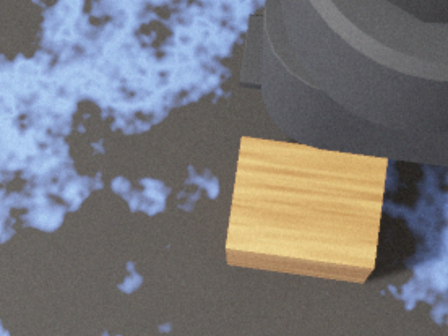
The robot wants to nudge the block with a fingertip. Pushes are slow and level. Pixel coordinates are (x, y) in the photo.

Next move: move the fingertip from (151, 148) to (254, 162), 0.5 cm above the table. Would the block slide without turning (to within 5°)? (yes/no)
no
